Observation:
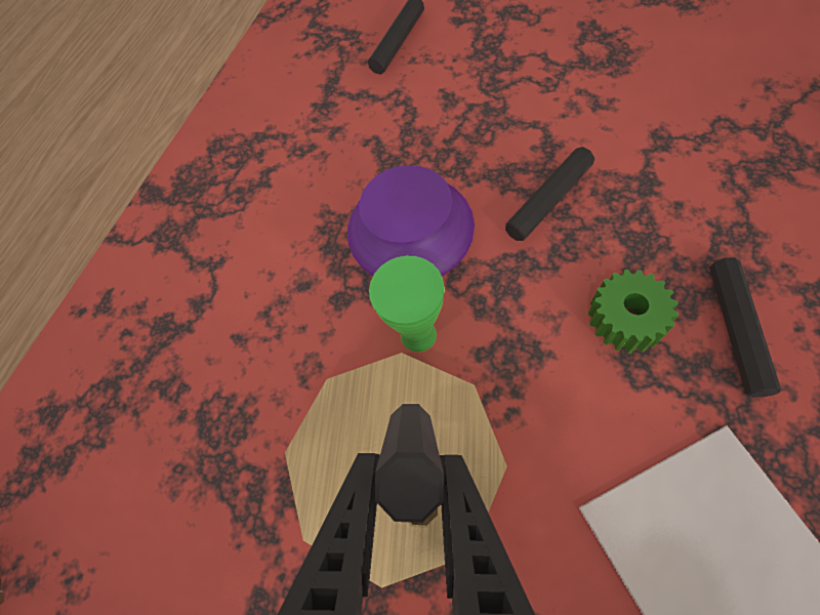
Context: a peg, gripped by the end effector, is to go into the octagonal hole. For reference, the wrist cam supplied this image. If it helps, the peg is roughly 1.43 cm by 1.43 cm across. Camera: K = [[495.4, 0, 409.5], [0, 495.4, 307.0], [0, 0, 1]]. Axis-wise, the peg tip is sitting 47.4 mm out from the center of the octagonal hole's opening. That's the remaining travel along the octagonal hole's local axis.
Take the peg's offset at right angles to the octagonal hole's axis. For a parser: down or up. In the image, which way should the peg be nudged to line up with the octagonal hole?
down

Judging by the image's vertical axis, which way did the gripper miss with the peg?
Up

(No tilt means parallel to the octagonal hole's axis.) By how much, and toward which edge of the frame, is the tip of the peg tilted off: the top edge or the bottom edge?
21° toward the top edge

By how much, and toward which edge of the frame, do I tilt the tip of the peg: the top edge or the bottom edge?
21° toward the bottom edge

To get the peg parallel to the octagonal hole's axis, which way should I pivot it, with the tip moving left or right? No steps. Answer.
Right
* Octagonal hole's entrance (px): (420, 506)
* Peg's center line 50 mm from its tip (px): (409, 457)
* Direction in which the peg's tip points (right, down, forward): [0.00, 0.06, 1.00]
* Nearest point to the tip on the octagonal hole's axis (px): (407, 498)
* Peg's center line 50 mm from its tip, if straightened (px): (389, 385)
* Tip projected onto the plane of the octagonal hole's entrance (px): (422, 445)
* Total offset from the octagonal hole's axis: 25 mm
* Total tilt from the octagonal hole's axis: 22 deg
